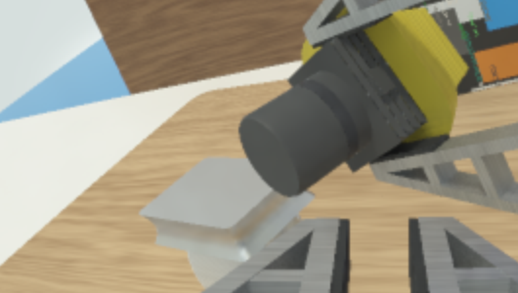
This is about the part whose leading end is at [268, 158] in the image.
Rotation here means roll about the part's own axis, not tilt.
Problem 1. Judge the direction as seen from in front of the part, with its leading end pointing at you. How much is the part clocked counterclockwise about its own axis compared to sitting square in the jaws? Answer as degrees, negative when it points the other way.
15
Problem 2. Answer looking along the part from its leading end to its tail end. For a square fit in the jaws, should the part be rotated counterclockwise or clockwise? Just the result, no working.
Clockwise
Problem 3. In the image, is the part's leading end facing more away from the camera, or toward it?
Toward
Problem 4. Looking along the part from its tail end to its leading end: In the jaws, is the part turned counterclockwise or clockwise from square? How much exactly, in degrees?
15° clockwise
